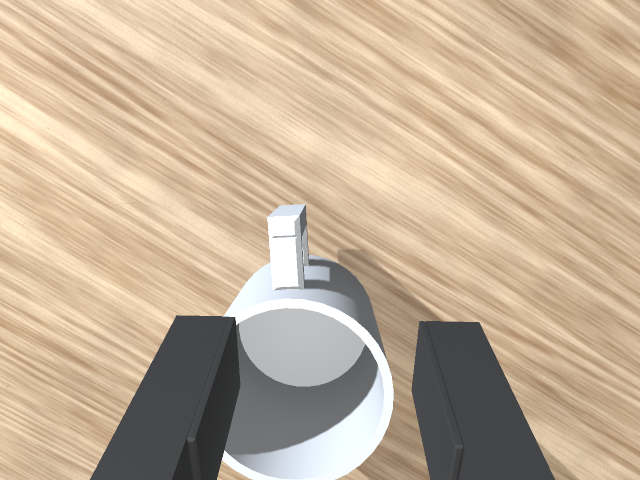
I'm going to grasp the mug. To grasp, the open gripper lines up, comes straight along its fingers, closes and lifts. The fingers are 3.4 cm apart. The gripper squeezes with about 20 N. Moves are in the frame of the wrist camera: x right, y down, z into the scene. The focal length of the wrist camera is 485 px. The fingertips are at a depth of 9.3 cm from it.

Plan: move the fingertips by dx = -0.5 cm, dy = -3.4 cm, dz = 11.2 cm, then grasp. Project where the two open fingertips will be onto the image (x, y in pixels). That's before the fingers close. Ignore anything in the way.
(270, 210) and (350, 212)

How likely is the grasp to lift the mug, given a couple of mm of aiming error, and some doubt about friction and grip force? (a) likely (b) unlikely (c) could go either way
a
